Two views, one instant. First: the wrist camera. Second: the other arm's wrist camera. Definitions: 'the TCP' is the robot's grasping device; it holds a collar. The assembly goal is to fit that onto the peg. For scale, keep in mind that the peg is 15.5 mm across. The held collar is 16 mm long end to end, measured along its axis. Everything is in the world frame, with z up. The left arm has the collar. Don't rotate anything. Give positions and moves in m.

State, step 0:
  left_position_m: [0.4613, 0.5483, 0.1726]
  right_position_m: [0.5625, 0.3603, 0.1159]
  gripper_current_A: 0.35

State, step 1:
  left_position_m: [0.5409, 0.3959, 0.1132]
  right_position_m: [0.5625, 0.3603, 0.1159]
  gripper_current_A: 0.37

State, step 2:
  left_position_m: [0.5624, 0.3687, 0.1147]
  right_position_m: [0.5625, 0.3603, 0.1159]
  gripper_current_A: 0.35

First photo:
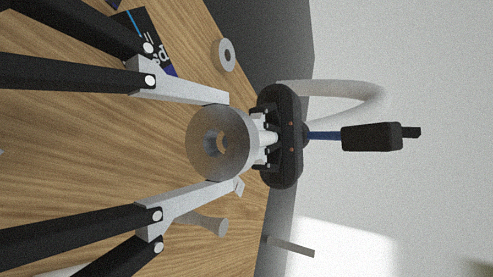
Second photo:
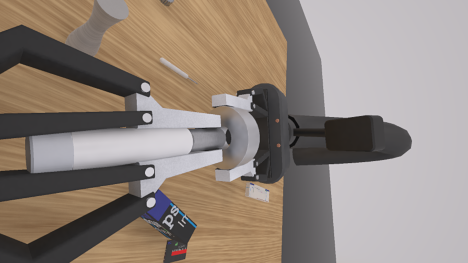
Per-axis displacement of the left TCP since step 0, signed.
[0.1011, -0.1796, -0.0579]
